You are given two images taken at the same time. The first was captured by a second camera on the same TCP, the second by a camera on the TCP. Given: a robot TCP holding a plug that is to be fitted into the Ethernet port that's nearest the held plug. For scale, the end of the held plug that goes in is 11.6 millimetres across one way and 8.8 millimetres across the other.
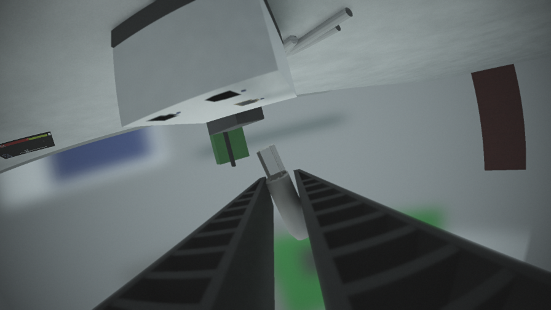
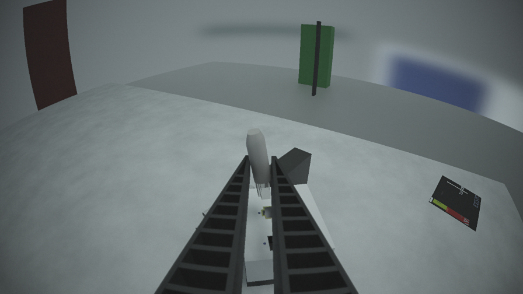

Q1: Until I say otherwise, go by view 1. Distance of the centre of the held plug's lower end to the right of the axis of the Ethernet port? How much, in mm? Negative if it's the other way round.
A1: 3

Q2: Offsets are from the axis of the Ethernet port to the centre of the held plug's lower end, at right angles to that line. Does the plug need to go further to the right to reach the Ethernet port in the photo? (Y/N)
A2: N

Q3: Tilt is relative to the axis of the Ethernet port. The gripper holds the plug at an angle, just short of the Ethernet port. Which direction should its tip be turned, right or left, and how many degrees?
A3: Right, 10 degrees

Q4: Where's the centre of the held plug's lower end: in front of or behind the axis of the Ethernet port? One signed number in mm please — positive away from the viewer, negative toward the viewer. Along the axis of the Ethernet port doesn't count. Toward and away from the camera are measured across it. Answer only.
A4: -4

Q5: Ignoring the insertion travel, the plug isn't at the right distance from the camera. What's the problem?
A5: It's too close to the camera.
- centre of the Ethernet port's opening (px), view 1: [246, 102]
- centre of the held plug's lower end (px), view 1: [263, 148]
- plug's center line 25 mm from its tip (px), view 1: [284, 193]
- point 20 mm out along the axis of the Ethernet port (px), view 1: [255, 141]
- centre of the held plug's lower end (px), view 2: [266, 194]
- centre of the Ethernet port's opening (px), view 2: [269, 212]
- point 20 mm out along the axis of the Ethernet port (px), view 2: [270, 194]
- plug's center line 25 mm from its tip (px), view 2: [260, 166]
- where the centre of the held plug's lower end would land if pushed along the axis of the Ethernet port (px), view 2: [265, 215]
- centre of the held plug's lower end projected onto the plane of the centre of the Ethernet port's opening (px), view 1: [251, 100]

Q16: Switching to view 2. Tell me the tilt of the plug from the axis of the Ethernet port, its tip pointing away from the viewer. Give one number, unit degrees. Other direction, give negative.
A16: -2
